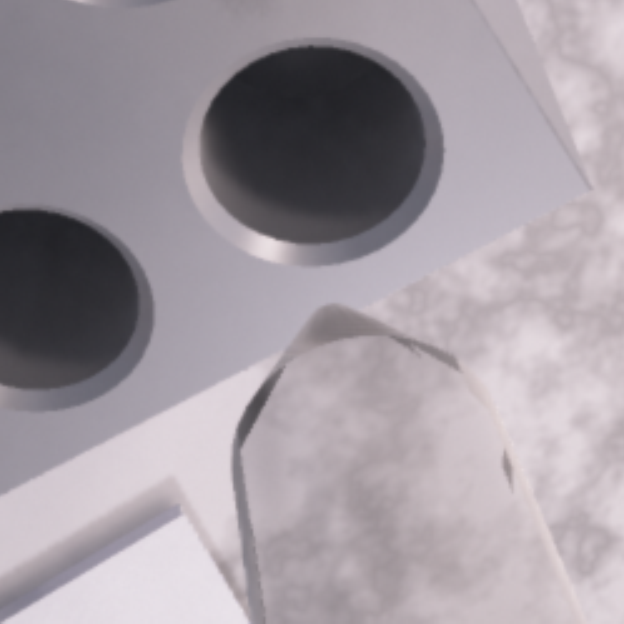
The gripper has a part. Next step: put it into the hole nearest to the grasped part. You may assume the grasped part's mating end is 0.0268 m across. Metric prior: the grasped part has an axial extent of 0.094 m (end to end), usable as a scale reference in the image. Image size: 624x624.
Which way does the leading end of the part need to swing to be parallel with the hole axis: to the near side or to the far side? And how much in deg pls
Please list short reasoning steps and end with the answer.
Leading end at (333, 330)
30 mm back along its center line: (377, 492)
If it were straight, that would be at (353, 517)
The difference has a component of 20.7 px to the near side
At about 8.32 px/mm, that's 20.7 / 8.32 = 2.5 mm
Its tail end leans asin(2.5 / 30) = 5° that way, so its leading end points to the far side
Final answer: Near side, 5°
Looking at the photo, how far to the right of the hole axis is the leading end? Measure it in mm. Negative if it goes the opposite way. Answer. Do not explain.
0.4
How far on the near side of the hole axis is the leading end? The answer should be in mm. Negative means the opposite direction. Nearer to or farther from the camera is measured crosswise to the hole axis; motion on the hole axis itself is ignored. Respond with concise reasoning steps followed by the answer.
Leading end at (333, 330), hole at (312, 155)
Gap along the axis ≈ 20.9 mm
Pushed straight in, it lands at (323, 229)
Its miss has a component of 74.7 px to the far side
Scale that way ≈ 7.1 px/mm
Offset = 74.7 / 7.1 = 10.5 mm
Final answer: -10.5
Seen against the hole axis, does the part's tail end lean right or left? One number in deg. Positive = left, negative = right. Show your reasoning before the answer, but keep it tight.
Leading end at (333, 330)
30 mm back along its center line: (377, 492)
If it were straight, that would be at (353, 517)
The difference has a component of 26.9 px right
At about 10.64 px/mm, that's 26.9 / 10.64 = 2.5 mm
Its tail end leans asin(2.5 / 30) = 5° that way, so its leading end points left
Final answer: -5
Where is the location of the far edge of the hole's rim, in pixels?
(322, 252)
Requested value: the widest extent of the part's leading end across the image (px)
60 px
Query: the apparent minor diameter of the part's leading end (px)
52 px
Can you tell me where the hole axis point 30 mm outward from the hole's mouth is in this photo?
(327, 298)
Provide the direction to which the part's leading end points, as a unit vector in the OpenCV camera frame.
[-0.07, -0.33, 0.94]
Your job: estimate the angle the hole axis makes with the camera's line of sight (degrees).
29°
